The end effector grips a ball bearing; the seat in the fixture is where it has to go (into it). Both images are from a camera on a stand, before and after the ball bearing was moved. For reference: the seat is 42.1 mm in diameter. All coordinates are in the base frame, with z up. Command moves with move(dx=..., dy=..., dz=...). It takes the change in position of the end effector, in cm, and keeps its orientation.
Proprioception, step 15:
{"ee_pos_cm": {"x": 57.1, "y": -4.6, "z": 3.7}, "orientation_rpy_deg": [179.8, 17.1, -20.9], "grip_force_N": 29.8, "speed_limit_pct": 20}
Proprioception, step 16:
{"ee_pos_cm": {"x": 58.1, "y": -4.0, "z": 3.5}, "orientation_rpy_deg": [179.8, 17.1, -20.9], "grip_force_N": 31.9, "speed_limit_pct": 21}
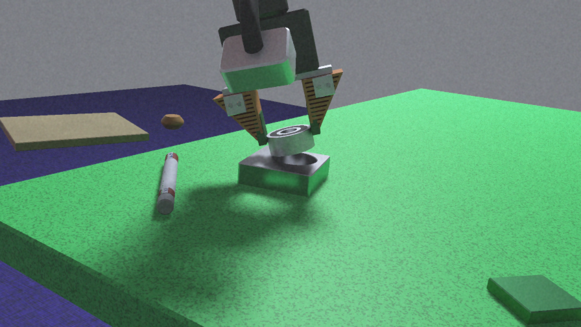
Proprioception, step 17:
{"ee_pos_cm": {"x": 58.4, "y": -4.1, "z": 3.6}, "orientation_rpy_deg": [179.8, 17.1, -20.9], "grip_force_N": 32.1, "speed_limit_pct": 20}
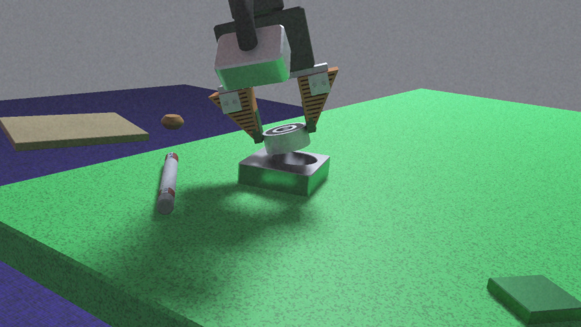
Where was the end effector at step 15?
{"x": 57.1, "y": -4.6, "z": 3.7}

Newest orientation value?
[179.8, 17.1, -20.9]

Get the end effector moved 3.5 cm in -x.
move(dx=-3.5, dy=0.0, dz=0.0)
